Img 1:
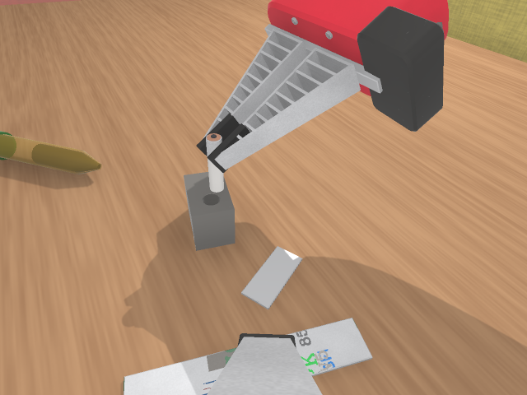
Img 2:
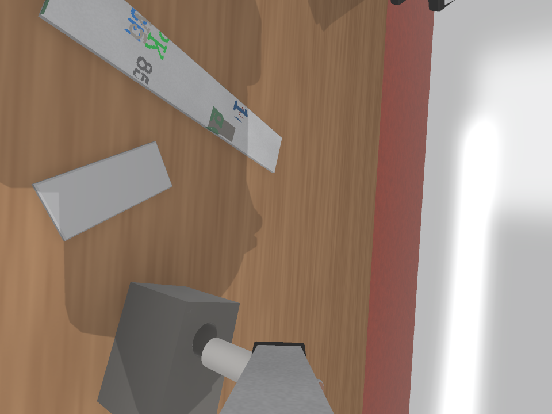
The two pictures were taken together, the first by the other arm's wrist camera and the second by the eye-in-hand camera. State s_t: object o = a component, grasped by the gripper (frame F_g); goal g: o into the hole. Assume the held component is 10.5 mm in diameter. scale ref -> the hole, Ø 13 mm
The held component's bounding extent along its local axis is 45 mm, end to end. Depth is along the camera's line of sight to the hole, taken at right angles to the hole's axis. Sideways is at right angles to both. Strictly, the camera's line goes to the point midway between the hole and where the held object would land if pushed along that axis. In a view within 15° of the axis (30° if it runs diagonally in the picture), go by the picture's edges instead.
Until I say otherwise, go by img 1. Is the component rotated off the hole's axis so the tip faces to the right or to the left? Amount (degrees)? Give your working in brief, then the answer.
Tip at [216, 188]
30 mm back along its center line: [214, 154]
If it were straight, that would be at [214, 154]
The difference has a component of 0.0 px to the right
At about 1.47 px/mm, that's 0.0 / 1.47 = 0.0 mm
Its back end leans asin(0.0 / 30) = 0° that way
Answer: 0°
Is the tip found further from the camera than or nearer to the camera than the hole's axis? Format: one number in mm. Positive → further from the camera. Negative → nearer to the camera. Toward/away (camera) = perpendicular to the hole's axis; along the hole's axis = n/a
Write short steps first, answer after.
Img 1: tip at [216, 188], hole at [211, 199]
Img 2: tip at [211, 351], hole at [205, 339]
Let g be the gap along the axis, d the offset away from img 1's camera, and s the offset to the right in img 1
s ≈ 4.8 mm
In img 1 it looks 7.9 mm out along the axis: 0.74 g + 0.67 d - 0.01 s = 7.9
In img 2 it looks 2.9 mm across the axis (down is positive): 0.98 d + 0.19 s = 2.9
Solving: g = 8.9 mm, d = 2.0 mm
Answer: 2.0
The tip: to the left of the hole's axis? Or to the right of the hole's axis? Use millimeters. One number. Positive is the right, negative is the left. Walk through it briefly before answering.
Tip at [216, 188], hole at [211, 199]
Gap along the axis ≈ 8.8 mm
Pushed straight in, it lands at [217, 197]
Its miss has a component of 6.4 px to the right
Scale that way ≈ 1.33 px/mm
Offset = 6.4 / 1.33 = 4.8 mm
Answer: 4.8
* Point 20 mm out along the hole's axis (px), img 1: [209, 178]
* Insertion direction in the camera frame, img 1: [-0.04, 0.75, 0.66]
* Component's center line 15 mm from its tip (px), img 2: [241, 365]
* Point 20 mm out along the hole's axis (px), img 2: [243, 356]
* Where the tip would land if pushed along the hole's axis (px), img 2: [195, 344]
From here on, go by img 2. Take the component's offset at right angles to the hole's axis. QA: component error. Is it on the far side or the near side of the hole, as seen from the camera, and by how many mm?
Near side, 4.3 mm
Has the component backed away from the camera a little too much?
No
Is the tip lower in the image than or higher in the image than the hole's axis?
Lower
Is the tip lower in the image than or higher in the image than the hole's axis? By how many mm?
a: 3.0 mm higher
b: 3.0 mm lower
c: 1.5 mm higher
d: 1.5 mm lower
b
